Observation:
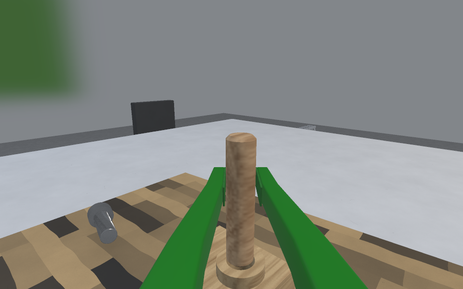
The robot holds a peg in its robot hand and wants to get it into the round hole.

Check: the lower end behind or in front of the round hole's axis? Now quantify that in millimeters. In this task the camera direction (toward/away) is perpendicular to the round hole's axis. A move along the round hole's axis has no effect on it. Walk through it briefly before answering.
Lower end at (239, 259), round hole at (240, 259)
Gap along the axis ≈ 2.5 mm
Pushed straight in, it lands at (239, 263)
Its miss has a component of 3.5 px toward the viewer
Scale that way ≈ 1.12 px/mm
Offset = 3.5 / 1.12 = 3.1 mm
Answer: In front, 3.1 mm
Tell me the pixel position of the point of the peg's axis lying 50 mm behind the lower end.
(240, 182)
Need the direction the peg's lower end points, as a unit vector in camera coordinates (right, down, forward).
[0.00, 0.97, 0.25]
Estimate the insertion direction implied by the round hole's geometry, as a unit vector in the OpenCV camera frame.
[0.00, 0.97, 0.25]
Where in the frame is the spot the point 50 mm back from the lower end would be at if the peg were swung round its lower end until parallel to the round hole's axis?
(240, 182)
